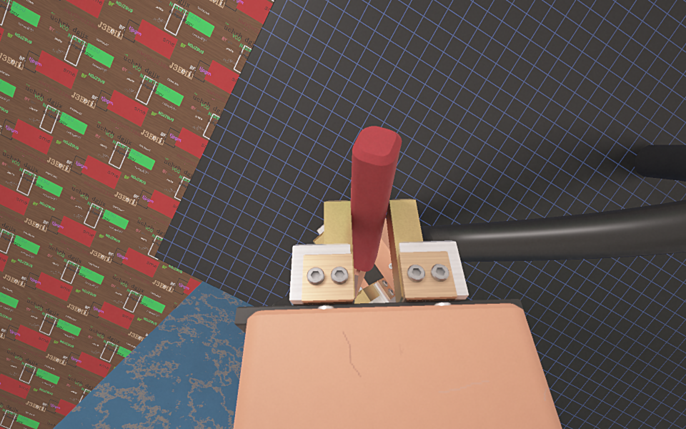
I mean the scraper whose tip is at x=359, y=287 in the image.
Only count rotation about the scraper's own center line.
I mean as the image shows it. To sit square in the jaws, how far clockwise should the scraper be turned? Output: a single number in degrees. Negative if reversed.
-23.0
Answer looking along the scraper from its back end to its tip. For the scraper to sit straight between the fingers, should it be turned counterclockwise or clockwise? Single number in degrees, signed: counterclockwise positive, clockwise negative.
23.0
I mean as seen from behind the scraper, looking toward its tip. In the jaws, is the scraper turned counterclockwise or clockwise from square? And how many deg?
Clockwise, 23.0 degrees
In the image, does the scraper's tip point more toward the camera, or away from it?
Away
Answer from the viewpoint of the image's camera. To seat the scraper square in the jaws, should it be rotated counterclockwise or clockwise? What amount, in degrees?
Counterclockwise, 23.0 degrees
